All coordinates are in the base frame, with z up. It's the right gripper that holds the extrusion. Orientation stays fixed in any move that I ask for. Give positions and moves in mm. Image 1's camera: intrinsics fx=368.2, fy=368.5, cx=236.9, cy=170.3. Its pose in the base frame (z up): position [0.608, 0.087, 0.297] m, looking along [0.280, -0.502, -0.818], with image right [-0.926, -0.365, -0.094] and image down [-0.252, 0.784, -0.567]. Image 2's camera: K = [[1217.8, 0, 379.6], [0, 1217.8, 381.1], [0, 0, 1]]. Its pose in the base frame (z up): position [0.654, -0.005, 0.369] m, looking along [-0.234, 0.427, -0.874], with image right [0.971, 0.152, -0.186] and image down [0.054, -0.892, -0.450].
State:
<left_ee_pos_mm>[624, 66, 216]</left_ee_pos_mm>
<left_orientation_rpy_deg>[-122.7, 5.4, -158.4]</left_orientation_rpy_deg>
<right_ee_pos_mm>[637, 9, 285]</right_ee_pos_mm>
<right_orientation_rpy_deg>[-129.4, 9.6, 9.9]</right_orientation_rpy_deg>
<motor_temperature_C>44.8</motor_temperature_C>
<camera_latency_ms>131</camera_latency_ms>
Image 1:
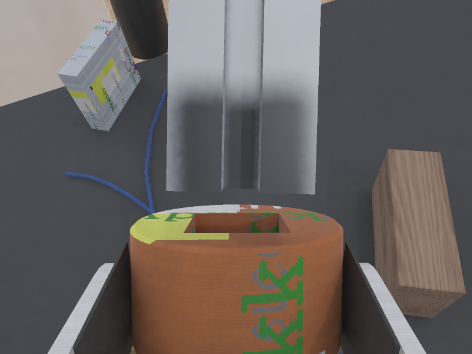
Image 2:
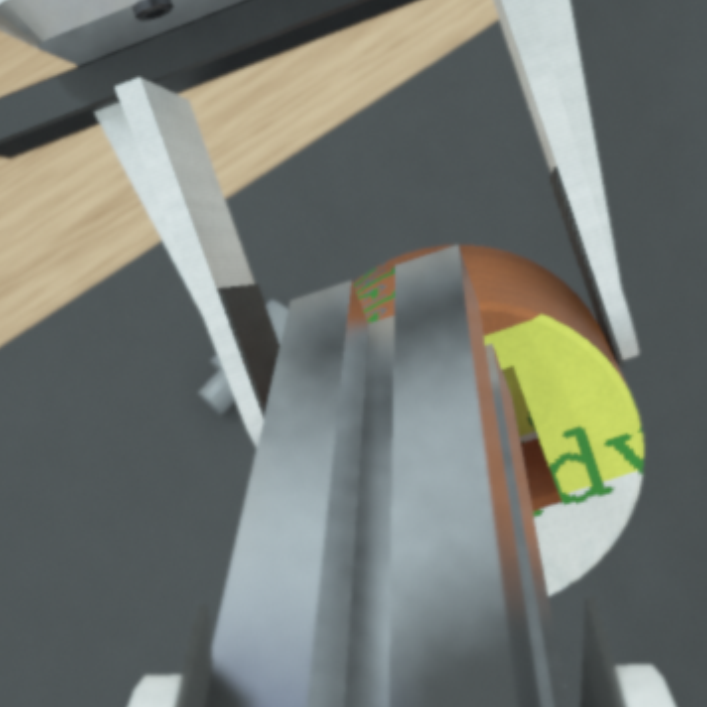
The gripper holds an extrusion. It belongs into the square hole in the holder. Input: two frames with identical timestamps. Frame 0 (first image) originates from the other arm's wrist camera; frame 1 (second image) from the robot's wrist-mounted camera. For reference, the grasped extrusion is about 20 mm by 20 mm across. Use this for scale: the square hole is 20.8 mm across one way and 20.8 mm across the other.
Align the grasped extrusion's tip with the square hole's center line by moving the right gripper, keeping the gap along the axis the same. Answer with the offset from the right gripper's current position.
[7, -11, -16]

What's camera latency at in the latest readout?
131 ms
